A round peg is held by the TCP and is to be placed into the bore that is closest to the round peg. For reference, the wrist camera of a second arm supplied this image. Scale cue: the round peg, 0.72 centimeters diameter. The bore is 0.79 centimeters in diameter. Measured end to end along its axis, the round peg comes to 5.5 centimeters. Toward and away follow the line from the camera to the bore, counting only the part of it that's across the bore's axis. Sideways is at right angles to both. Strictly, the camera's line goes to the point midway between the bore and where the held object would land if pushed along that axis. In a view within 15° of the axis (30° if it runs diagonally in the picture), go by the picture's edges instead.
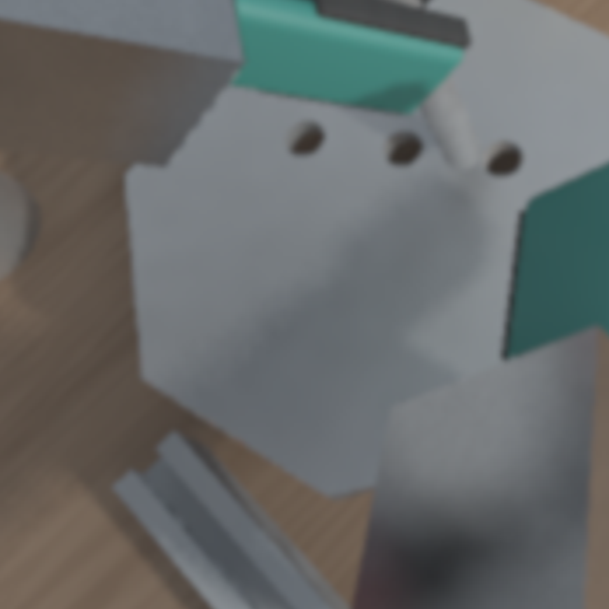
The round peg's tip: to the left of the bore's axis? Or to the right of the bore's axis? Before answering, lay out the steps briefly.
Tip at [462, 152], bore at [502, 158]
Gap along the axis ≈ 5.5 mm
Pushed straight in, it lands at [469, 166]
Its miss has a component of 33.8 px left
Scale that way ≈ 5.24 px/mm
Offset = 33.8 / 5.24 = 6.5 mm
So: Left
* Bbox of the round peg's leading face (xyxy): [443, 136, 481, 169]
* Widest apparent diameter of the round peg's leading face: 39 px
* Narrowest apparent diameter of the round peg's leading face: 32 px
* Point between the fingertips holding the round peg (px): [426, 35]
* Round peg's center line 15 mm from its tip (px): [442, 109]
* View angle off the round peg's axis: 33°
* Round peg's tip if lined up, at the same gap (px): [497, 145]
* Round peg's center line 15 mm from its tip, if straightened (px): [444, 113]
